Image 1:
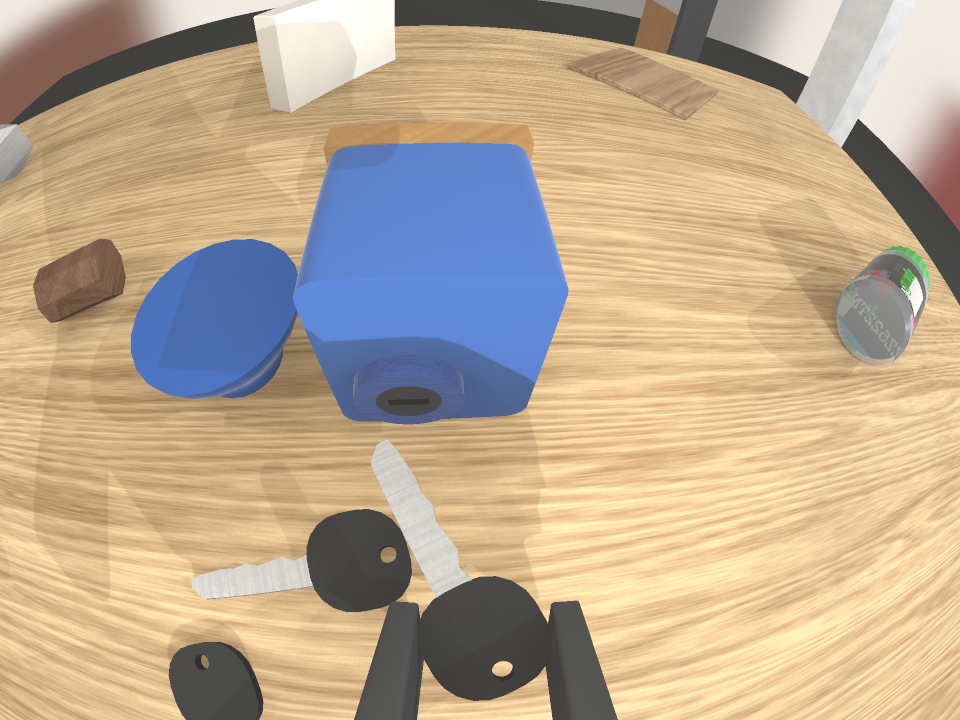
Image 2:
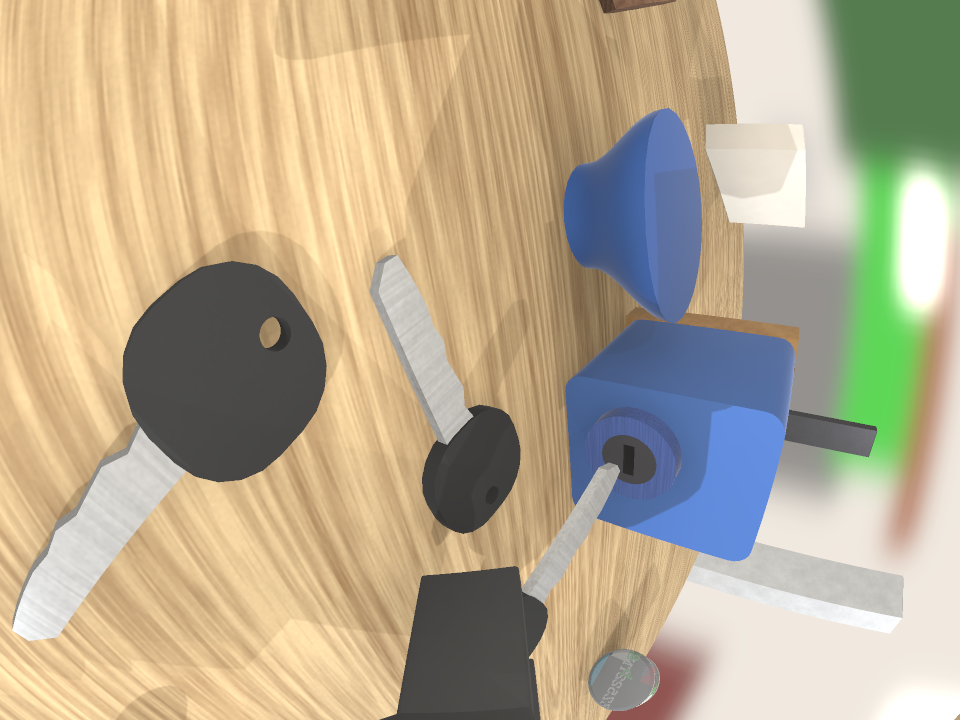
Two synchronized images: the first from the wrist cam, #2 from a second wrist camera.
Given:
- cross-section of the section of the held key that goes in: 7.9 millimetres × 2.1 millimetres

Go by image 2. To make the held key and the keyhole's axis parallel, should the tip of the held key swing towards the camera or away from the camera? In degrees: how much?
23.0 degrees away
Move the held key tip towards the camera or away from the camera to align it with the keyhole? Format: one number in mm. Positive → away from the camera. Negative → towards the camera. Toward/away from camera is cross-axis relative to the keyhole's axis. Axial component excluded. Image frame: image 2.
5
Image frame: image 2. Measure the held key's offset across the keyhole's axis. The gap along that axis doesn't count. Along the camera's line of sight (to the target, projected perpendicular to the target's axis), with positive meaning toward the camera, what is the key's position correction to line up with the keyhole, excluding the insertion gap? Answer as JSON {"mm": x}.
{"mm": -5}
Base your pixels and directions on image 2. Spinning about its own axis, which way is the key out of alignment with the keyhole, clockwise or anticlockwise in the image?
It's out anticlockwise.
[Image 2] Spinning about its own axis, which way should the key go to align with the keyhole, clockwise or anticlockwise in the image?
It should go clockwise.
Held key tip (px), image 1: [383, 442]
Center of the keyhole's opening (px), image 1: [408, 402]
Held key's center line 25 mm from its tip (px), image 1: [439, 557]
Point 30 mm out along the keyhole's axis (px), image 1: [413, 546]
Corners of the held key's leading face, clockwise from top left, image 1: [377, 444], [387, 439], [389, 441], [379, 446]
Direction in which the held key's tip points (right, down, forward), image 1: [-0.47, -0.80, 0.37]
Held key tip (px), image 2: [614, 466]
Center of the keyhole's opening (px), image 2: [628, 460]
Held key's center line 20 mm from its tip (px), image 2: [565, 548]
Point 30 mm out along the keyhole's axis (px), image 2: [561, 549]
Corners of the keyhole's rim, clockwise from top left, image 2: [623, 444], [634, 446], [633, 475], [622, 472]
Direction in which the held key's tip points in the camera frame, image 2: [0.57, -0.72, 0.40]
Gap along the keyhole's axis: 9 mm
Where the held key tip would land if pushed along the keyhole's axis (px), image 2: [631, 442]
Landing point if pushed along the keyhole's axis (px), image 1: [383, 401]
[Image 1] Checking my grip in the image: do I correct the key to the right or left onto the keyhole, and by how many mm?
Right, 5 mm
